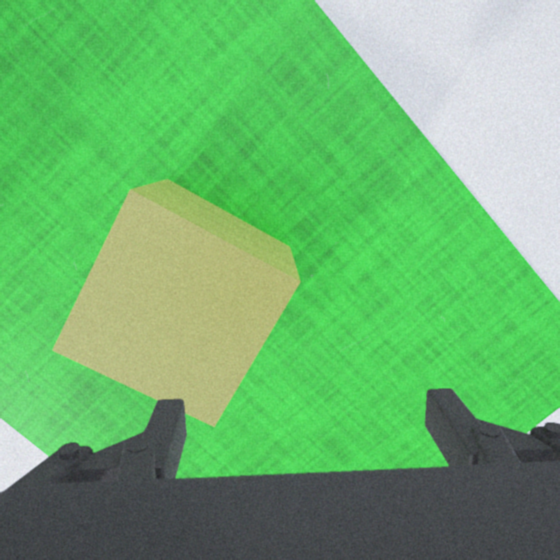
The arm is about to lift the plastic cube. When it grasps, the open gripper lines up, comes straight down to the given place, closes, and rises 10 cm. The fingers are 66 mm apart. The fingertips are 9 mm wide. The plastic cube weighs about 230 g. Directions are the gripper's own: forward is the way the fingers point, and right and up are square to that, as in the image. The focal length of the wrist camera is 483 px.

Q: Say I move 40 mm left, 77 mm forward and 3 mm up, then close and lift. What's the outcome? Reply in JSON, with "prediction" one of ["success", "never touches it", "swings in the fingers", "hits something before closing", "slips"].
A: {"prediction": "hits something before closing"}

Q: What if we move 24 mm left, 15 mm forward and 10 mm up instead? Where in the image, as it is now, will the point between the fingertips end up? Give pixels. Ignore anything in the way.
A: (222, 359)

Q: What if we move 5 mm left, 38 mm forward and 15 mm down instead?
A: (282, 396)
